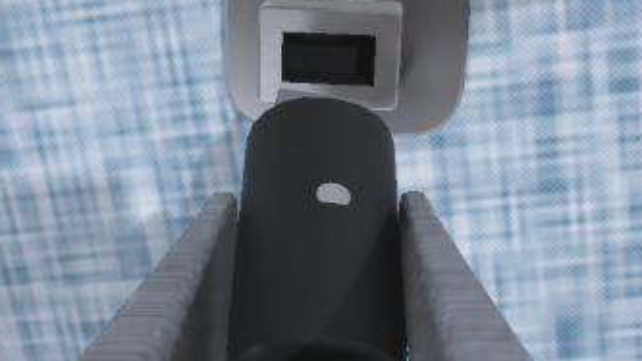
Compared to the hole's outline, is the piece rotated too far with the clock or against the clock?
with
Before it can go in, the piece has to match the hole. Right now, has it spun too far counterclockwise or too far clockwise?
clockwise
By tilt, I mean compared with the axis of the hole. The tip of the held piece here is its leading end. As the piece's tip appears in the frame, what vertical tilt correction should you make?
Tip tilted down
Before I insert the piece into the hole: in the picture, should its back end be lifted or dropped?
Lifted
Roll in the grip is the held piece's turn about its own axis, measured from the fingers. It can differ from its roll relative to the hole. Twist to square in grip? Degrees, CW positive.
-12°
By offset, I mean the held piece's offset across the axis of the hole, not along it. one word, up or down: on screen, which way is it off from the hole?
down
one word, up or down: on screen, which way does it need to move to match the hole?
up
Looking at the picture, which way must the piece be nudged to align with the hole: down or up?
Up
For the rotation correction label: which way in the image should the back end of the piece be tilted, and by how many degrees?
Left, 4°
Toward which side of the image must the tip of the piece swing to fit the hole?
Right
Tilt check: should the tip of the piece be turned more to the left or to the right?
right
